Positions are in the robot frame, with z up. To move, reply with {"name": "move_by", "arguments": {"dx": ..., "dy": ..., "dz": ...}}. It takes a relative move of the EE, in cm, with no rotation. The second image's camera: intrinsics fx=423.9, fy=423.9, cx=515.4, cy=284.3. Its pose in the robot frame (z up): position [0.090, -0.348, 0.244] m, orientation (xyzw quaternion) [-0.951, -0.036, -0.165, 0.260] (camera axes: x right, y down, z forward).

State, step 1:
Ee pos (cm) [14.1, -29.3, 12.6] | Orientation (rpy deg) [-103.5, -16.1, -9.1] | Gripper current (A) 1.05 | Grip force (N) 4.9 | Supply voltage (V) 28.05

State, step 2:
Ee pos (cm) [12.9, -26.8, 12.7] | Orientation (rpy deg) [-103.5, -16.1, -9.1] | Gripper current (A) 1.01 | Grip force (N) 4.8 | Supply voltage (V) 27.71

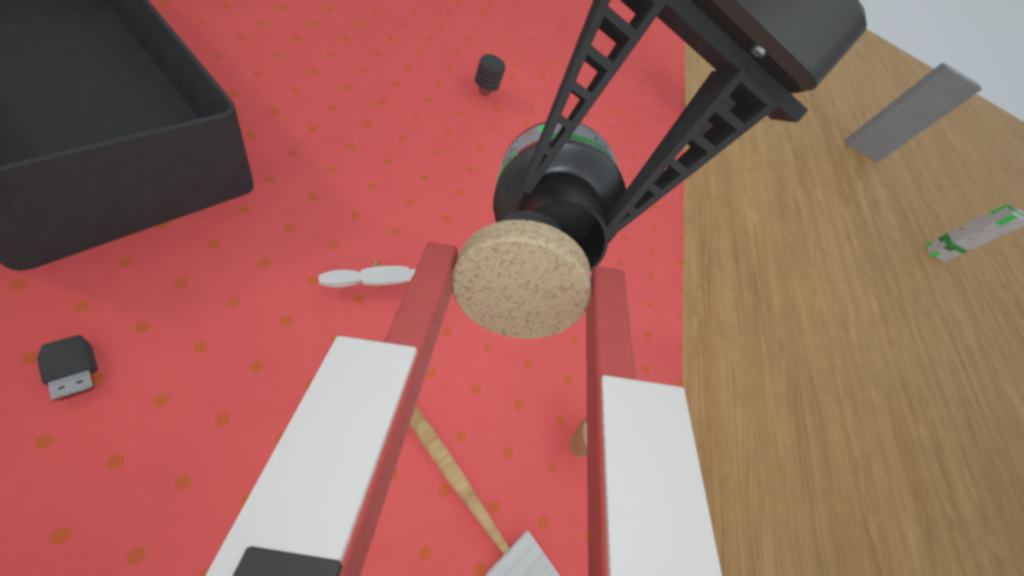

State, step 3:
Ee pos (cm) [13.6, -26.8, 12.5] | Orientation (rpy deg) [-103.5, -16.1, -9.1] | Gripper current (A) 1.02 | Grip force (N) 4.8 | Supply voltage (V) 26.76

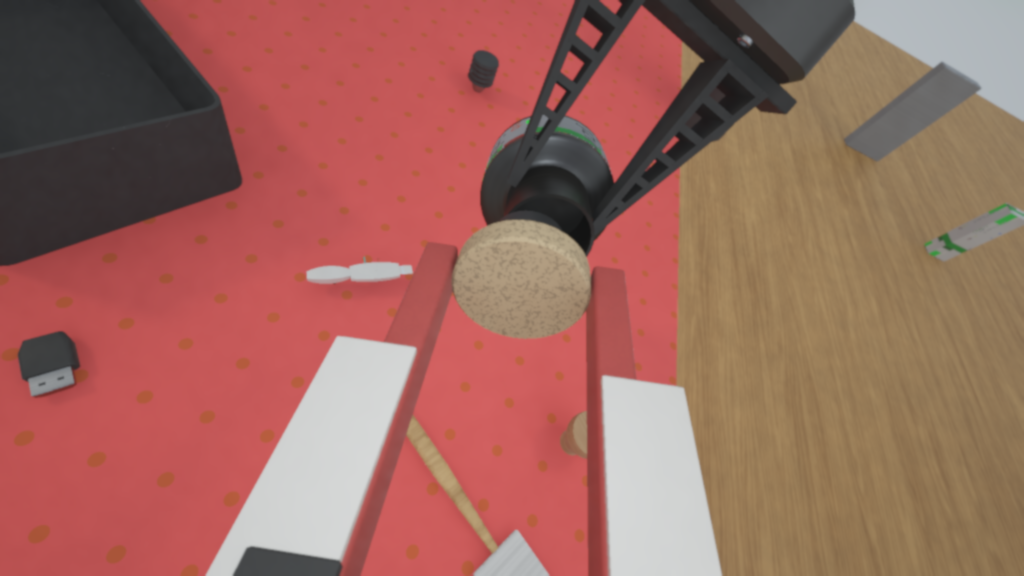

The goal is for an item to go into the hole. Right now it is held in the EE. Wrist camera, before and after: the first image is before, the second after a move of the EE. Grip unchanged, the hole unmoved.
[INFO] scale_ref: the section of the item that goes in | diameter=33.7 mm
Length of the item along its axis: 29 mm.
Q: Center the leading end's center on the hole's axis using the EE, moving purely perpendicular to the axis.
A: {"name": "move_by", "arguments": {"dx": 0.7, "dy": 0.0, "dz": 0.3}}
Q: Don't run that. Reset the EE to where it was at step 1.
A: {"name": "move_by", "arguments": {"dx": 0.5, "dy": -2.5, "dz": 0.1}}
